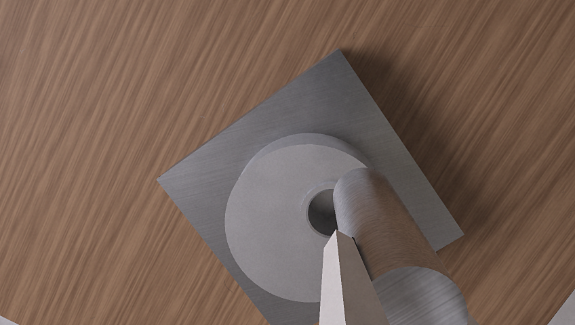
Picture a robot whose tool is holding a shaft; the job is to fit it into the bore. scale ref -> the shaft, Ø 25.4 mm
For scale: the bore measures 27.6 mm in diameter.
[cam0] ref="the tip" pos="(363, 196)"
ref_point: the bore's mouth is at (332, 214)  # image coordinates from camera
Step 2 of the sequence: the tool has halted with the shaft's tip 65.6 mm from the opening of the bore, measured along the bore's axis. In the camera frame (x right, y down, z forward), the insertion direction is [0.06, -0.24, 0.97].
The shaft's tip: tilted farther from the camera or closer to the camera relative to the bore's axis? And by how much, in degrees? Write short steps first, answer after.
If it were straight, the shaft would be seen about 18° from end-on
It's seen about 17° from end-on
Its tail end leans 18 - 17 = 1° closer to the camera, so its tip points farther from the camera
Answer: farther, 1°

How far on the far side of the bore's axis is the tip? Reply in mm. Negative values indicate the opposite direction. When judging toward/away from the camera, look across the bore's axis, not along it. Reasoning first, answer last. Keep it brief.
Tip at (363, 196), bore at (332, 214)
Gap along the axis ≈ 65.6 mm
Pushed straight in, it lands at (352, 160)
Its miss has a component of 49.9 px closer to the camera
Scale that way ≈ 1.72 px/mm
Offset = 49.9 / 1.72 = 29.0 mm
Answer: -29.0

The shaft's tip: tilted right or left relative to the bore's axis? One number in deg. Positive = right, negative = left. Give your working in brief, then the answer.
Tip at (363, 196)
50 mm back along its center line: (380, 240)
If it were straight, that would be at (376, 244)
The difference has a component of 4.3 px right
At about 3.16 px/mm, that's 4.3 / 3.16 = 1.4 mm
Its tail end leans asin(1.4 / 50) = 2° that way, so its tip points left
Answer: -2

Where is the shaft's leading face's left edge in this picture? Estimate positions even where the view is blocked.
(333, 201)

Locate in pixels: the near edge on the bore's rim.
(328, 190)

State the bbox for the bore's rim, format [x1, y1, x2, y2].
[307, 190, 356, 236]

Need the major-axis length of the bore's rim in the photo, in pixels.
49 px

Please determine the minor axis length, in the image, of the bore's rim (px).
46 px

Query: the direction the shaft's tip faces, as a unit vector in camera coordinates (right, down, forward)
[0.04, -0.21, 0.98]
